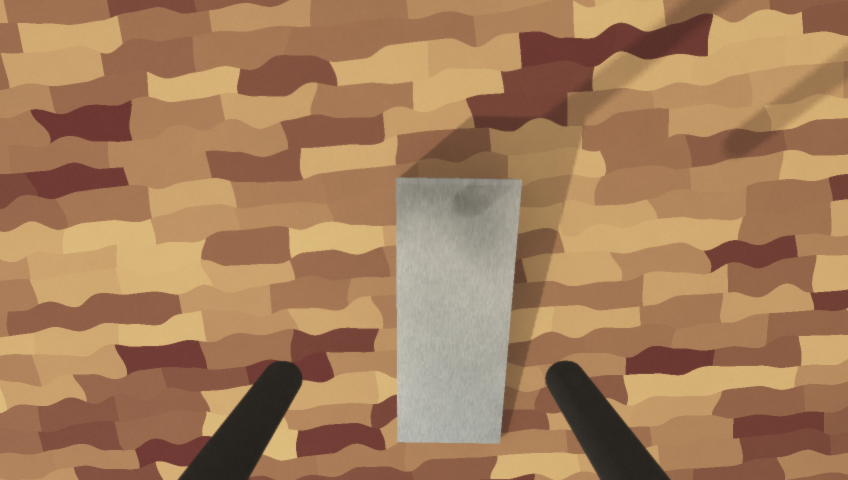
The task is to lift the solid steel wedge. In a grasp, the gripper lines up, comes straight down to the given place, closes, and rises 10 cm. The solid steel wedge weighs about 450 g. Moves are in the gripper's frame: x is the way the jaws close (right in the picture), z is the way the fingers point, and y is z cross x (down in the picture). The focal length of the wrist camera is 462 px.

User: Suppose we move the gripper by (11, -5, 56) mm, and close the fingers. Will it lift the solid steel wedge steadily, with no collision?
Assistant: Yes.

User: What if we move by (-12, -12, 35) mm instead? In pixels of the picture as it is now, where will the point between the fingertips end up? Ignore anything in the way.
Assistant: (389, 297)

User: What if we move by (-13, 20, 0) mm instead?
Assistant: (376, 447)

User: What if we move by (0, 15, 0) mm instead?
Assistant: (423, 429)

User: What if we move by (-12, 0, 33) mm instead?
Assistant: (389, 333)
